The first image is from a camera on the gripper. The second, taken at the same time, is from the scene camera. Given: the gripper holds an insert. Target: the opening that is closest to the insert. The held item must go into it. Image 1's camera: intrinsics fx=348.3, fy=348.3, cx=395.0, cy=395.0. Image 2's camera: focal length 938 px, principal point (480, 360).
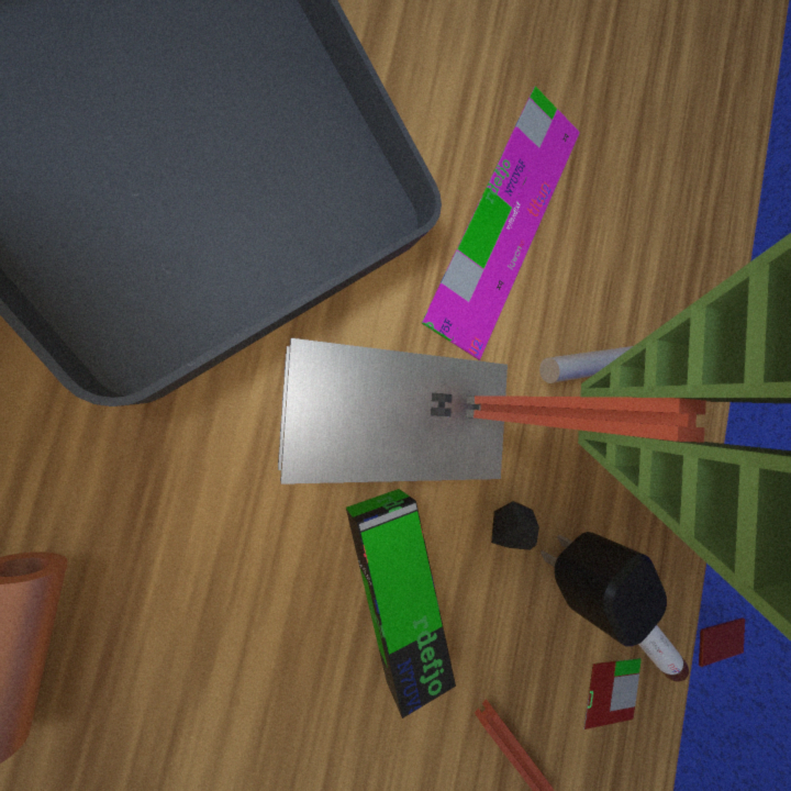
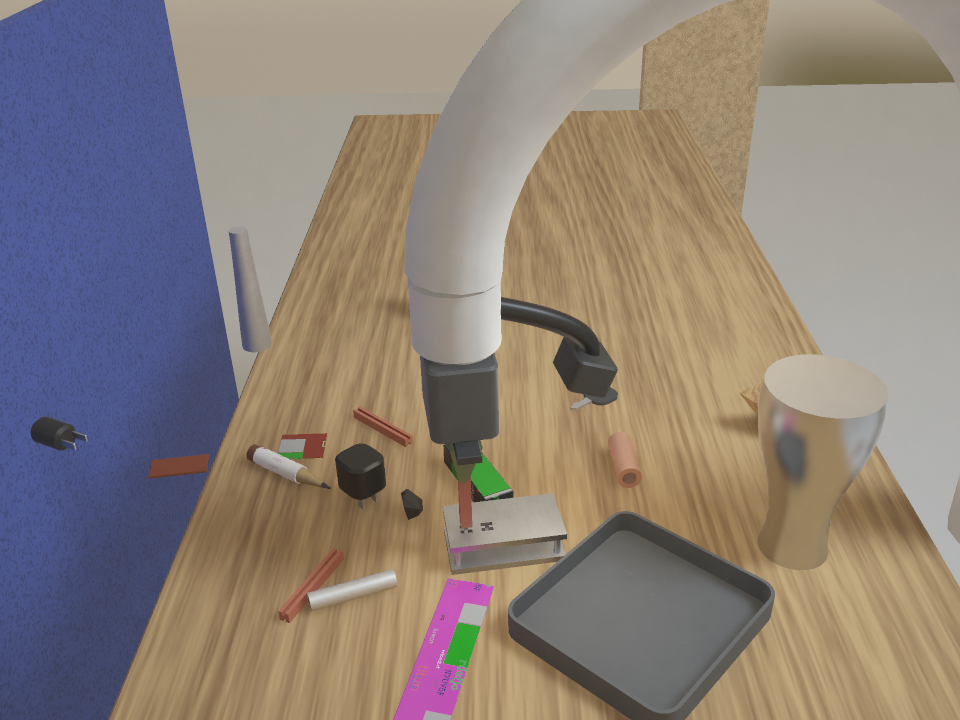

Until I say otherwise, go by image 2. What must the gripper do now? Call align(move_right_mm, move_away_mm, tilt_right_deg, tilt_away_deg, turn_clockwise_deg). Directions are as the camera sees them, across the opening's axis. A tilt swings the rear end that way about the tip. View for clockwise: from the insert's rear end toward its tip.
align(-0.1, 0.1, 0, 0, 0)
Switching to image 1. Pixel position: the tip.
(483, 407)
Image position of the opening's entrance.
(476, 407)
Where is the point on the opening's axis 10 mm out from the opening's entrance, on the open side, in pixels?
(492, 408)
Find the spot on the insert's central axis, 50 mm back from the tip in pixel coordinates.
(609, 415)
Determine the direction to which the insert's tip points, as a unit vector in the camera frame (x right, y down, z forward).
[-0.36, -0.01, 0.93]
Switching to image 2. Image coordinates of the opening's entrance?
(466, 529)
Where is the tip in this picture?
(465, 523)
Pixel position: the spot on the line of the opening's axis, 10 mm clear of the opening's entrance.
(465, 518)
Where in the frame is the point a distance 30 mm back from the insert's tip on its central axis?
(464, 490)
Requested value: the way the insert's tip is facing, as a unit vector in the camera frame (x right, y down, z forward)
[0.02, 0.85, 0.52]
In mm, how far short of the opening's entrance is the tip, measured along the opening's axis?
4.9 mm
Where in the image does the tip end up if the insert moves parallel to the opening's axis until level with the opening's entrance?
(466, 529)
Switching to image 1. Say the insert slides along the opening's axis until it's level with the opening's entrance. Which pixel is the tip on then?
(475, 406)
